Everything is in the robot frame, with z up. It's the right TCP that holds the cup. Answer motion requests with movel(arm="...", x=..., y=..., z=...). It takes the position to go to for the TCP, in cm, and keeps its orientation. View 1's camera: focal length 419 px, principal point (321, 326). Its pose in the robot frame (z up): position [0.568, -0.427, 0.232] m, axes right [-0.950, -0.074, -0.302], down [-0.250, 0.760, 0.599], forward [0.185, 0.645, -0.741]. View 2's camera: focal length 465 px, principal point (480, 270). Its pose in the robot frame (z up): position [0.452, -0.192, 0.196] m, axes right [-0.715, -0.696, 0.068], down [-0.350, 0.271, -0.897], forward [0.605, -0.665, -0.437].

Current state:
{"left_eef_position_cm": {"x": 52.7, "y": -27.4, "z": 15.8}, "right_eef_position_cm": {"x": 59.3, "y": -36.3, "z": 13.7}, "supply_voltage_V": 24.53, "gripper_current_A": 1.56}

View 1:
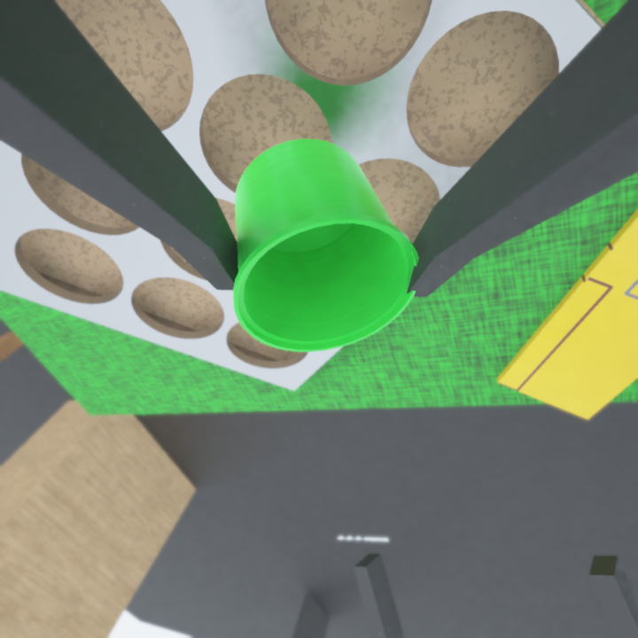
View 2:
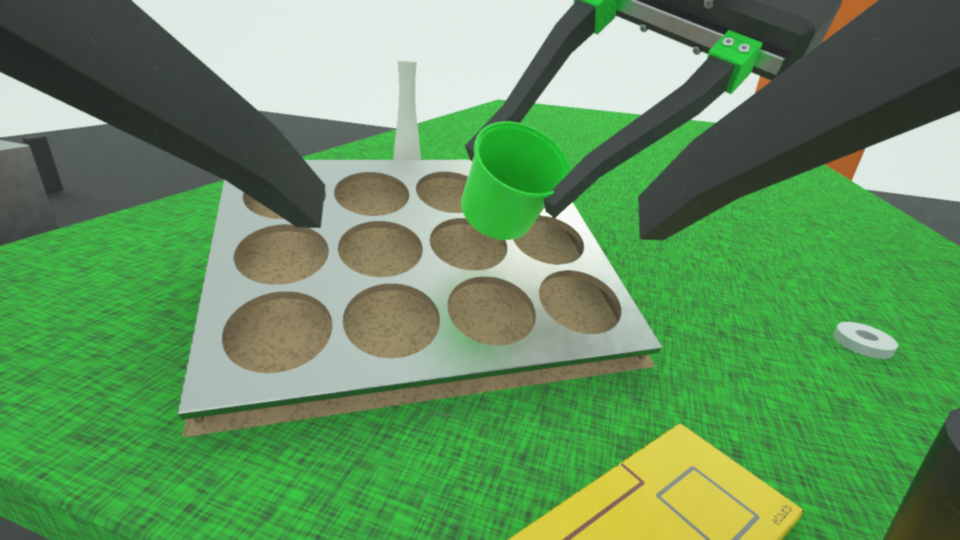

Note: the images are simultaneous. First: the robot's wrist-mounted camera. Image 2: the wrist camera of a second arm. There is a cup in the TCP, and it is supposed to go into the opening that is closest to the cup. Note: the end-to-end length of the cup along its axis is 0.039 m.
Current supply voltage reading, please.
24.53 V

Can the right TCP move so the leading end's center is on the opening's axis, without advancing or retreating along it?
movel(arm="right", x=60.7, y=-36.2, z=14.1)
